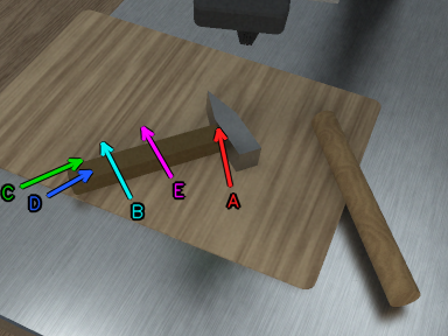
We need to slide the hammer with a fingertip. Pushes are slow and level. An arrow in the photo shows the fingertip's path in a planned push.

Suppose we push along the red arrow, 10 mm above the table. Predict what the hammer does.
It slides, and turns clockwise by about 20° (seen from above).
